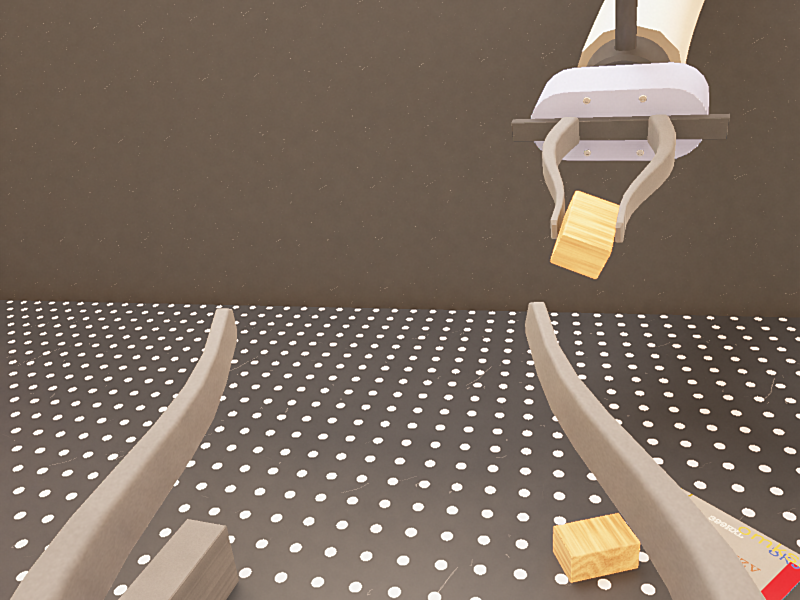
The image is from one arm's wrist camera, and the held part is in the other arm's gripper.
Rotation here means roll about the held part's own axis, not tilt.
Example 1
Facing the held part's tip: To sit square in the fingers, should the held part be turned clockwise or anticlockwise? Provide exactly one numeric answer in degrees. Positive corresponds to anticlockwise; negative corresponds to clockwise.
+22

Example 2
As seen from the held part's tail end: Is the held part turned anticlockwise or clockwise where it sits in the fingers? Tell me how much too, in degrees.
anticlockwise, 22°
